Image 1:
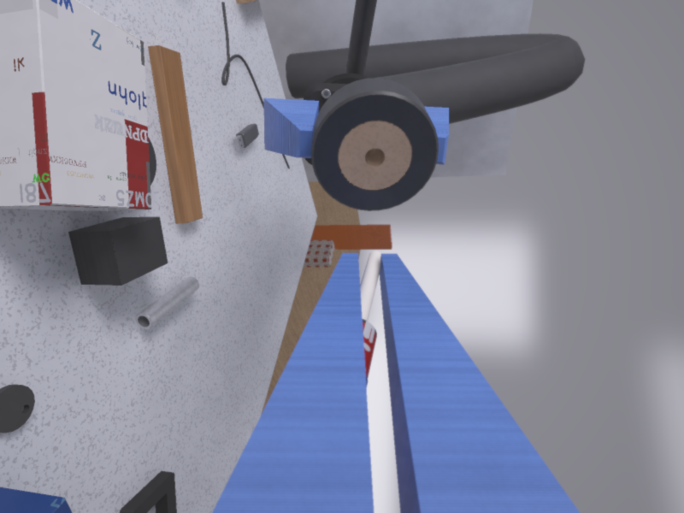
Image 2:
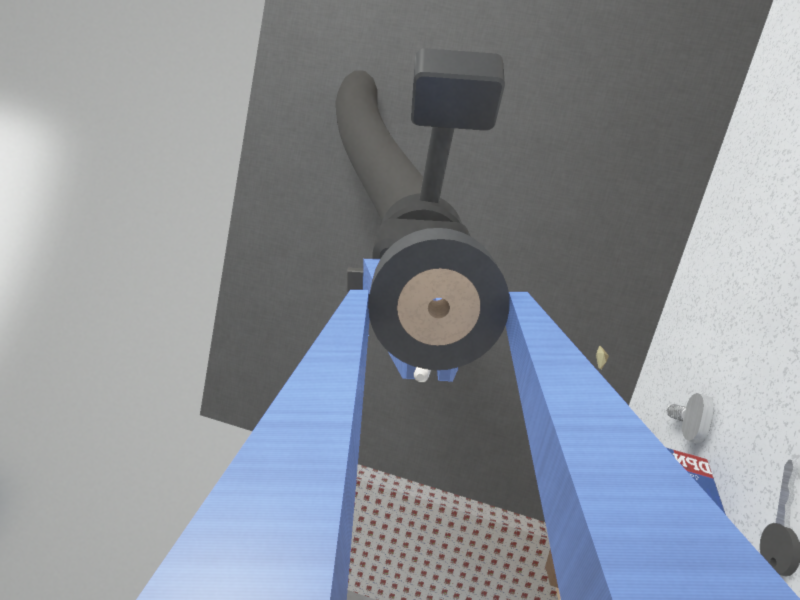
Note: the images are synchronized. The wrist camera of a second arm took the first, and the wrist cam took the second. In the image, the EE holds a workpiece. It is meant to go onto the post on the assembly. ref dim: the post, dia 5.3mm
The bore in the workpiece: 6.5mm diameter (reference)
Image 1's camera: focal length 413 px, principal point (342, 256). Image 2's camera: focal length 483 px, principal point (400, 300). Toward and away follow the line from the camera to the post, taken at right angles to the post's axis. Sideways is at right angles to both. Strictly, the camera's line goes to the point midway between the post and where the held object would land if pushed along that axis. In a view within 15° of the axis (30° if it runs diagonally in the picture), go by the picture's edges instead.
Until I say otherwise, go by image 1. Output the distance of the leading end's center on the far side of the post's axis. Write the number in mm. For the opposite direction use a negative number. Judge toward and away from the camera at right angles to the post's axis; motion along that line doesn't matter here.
-34

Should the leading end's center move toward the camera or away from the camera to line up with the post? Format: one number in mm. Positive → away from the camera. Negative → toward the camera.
34

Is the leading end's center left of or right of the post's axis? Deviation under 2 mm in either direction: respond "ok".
left

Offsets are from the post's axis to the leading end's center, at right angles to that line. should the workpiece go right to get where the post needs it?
yes

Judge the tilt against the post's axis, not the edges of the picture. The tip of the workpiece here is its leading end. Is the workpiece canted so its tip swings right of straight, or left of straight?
Right

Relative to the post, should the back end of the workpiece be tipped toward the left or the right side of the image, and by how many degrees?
Toward the right side, 14 degrees

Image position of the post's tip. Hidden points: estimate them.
(376, 254)

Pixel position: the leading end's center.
(374, 157)

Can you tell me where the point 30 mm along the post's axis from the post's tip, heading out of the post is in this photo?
(388, 213)

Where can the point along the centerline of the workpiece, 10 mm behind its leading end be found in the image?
(372, 145)

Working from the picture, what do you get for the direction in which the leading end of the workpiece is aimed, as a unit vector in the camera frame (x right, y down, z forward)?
[0.02, 0.61, -0.79]

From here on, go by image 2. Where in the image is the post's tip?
(420, 377)

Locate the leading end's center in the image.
(435, 290)

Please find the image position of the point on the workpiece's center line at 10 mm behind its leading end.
(437, 302)

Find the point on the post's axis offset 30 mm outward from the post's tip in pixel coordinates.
(399, 425)

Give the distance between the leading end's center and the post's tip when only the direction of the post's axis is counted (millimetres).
5 mm

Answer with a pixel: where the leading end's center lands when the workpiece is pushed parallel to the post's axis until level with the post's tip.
(438, 286)

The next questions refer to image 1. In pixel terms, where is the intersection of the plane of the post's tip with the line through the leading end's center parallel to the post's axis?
(372, 164)
